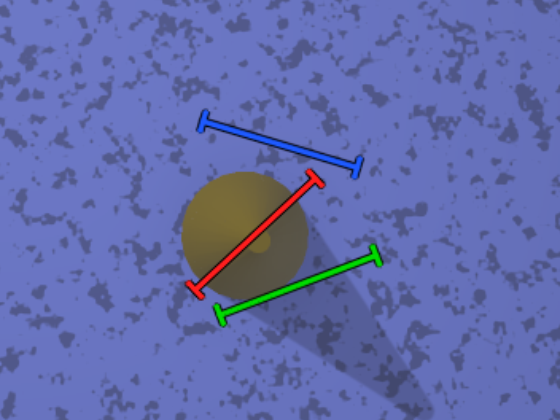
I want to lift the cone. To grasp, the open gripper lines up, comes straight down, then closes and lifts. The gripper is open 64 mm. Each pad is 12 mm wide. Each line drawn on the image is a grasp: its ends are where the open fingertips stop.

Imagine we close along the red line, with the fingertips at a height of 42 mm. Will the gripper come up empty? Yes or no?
No
